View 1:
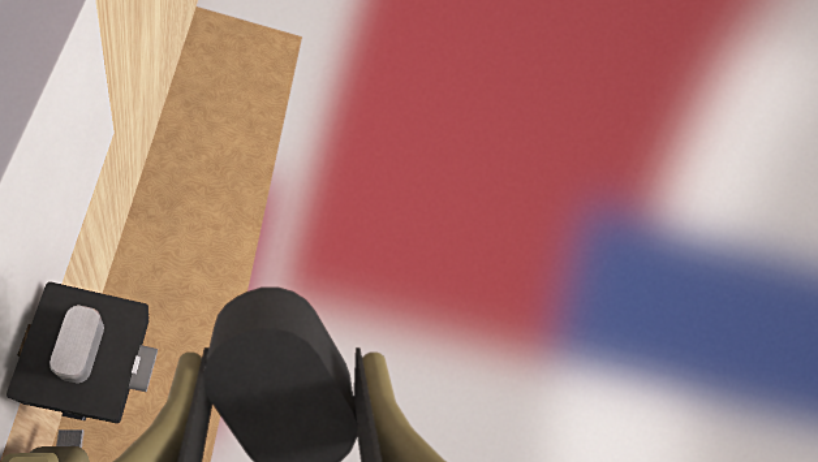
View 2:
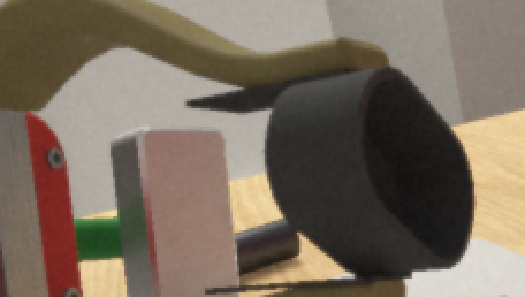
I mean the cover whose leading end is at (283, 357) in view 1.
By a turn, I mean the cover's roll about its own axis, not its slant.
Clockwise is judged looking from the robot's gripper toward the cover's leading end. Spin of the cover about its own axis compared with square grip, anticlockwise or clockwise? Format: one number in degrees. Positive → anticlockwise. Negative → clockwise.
28
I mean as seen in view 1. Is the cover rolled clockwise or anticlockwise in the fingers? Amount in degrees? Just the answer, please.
anticlockwise, 28 degrees
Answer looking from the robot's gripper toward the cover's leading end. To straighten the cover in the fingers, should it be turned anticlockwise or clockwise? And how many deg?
clockwise, 28 degrees
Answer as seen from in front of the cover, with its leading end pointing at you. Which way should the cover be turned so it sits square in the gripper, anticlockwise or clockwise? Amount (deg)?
anticlockwise, 28 degrees
